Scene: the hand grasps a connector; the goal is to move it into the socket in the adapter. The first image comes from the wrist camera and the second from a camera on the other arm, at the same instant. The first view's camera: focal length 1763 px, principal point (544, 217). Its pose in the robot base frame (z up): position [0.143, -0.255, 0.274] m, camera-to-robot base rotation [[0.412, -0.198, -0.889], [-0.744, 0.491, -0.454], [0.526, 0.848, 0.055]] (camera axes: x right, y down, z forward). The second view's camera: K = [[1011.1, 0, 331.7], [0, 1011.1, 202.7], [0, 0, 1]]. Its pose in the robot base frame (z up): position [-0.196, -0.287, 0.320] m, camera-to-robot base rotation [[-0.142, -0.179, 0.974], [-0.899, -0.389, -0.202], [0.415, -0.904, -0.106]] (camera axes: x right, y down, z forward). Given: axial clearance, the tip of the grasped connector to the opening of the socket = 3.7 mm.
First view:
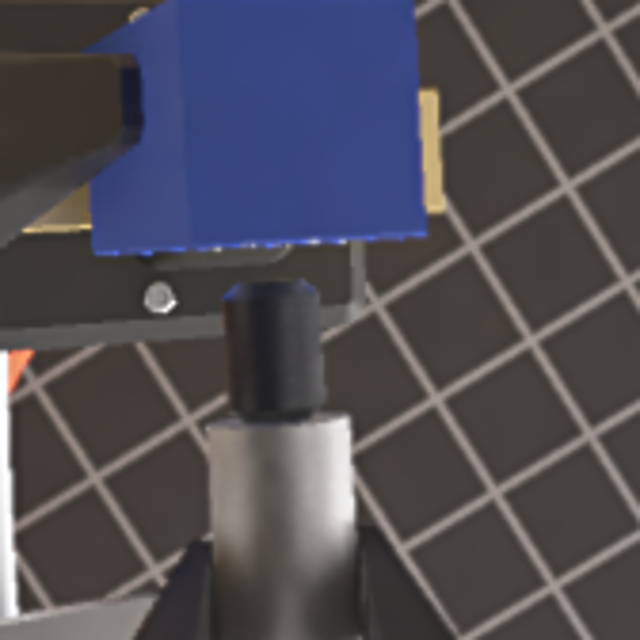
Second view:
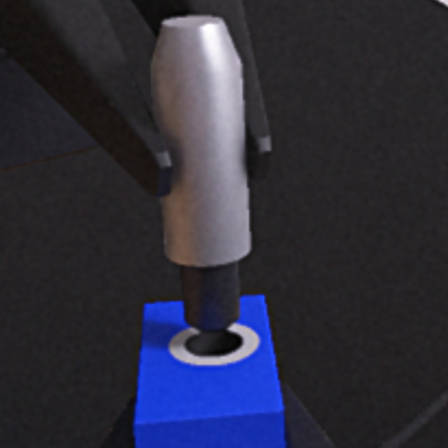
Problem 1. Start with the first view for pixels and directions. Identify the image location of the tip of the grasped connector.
(270, 282)
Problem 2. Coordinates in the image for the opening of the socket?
(267, 245)
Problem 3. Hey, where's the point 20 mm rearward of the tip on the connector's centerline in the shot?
(281, 480)
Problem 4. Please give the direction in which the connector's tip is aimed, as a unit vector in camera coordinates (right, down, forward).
[-0.06, -1.00, 0.01]
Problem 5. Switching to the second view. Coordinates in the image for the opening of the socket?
(214, 343)
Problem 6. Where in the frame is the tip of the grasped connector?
(212, 324)
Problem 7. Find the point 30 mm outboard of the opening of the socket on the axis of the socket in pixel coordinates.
(203, 179)
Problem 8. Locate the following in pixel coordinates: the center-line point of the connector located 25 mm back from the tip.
(203, 187)
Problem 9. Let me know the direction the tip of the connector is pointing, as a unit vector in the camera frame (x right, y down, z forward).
[0.02, 0.94, 0.35]
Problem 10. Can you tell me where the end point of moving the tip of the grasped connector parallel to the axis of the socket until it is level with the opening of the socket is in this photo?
(214, 343)
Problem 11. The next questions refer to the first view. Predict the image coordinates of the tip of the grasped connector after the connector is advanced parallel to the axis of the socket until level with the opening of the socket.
(267, 245)
